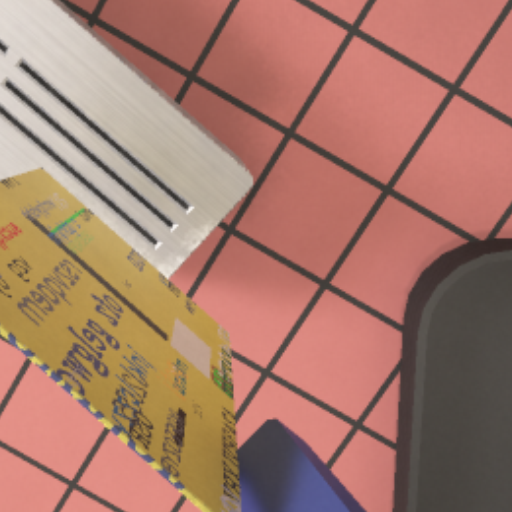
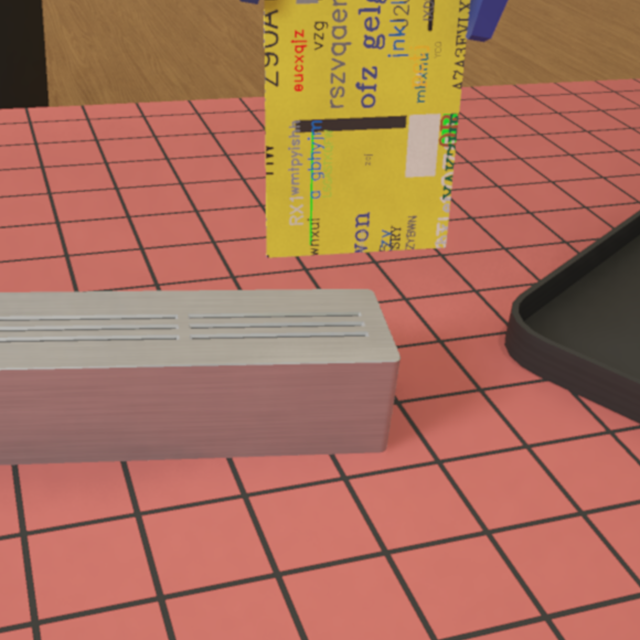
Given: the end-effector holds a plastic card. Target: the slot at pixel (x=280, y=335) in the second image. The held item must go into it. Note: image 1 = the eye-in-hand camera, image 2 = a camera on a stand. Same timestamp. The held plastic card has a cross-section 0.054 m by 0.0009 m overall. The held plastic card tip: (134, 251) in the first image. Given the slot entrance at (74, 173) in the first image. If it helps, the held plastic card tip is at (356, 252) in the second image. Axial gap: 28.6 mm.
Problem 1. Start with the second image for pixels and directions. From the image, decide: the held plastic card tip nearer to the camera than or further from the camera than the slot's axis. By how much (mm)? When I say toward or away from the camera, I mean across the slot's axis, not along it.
5 mm further
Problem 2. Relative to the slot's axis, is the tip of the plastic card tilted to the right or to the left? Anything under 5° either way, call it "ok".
ok
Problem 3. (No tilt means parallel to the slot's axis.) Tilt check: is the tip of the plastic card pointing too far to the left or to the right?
right
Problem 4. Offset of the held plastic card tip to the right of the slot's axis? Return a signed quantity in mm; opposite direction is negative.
21
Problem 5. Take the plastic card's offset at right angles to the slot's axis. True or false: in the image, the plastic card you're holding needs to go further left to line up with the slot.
True
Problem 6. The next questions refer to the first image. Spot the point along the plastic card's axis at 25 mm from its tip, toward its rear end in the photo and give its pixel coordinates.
(121, 274)
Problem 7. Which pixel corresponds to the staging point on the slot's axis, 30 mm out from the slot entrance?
(55, 190)
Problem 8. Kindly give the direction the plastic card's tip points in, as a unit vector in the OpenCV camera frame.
[0.14, -0.17, 0.98]
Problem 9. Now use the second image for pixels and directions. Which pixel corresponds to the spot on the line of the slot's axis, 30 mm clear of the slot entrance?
(286, 249)
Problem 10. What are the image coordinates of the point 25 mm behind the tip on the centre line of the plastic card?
(360, 174)
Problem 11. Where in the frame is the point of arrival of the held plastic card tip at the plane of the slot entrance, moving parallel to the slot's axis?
(347, 333)
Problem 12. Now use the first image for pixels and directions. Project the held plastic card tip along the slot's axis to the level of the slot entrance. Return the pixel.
(141, 227)
